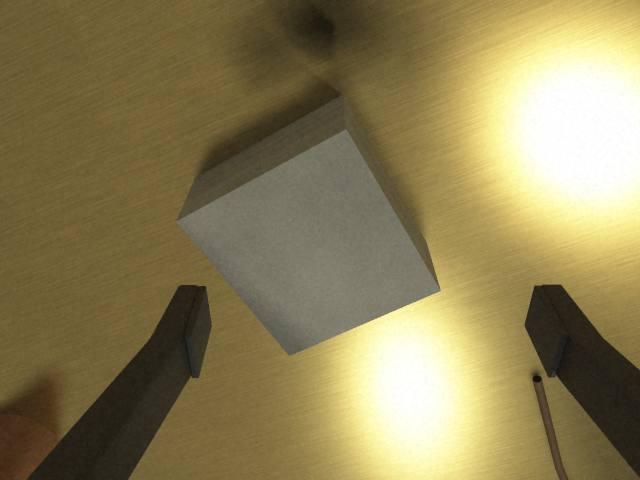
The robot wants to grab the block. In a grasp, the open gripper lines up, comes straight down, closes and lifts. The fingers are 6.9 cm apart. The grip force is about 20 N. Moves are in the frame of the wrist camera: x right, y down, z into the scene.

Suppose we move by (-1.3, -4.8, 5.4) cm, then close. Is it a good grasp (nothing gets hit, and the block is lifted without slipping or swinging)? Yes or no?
No

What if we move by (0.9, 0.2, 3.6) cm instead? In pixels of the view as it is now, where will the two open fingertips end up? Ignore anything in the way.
(267, 297) and (511, 297)

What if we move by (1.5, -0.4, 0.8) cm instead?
(283, 285) and (582, 285)

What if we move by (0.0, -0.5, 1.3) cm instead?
(220, 280) and (508, 279)

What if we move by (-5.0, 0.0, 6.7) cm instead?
(100, 282) and (304, 281)
